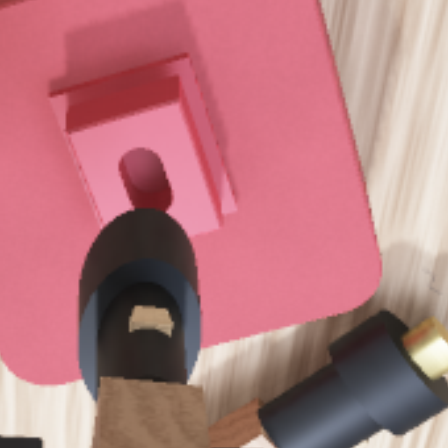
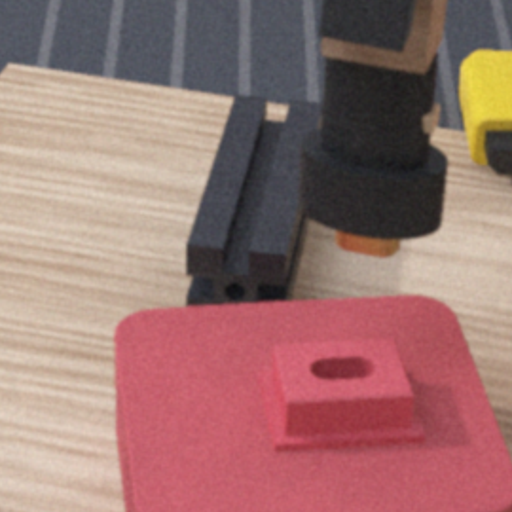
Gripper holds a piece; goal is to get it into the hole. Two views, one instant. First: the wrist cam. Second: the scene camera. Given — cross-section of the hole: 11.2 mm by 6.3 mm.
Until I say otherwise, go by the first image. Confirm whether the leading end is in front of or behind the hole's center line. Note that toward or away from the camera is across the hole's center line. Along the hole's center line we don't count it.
In front
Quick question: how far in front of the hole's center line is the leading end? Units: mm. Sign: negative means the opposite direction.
+2.6
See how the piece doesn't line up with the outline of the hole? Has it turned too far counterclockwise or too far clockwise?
clockwise
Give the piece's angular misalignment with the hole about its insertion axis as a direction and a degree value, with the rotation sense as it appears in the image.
clockwise 25 deg
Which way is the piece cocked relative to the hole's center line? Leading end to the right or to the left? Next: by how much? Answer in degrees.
Left, 1°
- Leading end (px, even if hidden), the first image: [136, 262]
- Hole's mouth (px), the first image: [146, 182]
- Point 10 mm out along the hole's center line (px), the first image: [146, 220]
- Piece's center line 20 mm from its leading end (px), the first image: [140, 353]
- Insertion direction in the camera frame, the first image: [-0.03, -0.69, 0.72]
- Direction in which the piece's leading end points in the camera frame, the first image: [-0.05, -0.69, 0.72]
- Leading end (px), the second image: [367, 244]
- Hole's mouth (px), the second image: [342, 368]
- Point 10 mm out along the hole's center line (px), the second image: [345, 319]
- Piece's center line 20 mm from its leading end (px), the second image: [375, 139]
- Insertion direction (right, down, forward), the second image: [-0.02, 0.82, 0.57]
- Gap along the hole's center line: 24.5 mm
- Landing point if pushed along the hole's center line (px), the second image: [358, 366]
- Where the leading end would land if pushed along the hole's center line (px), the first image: [137, 165]
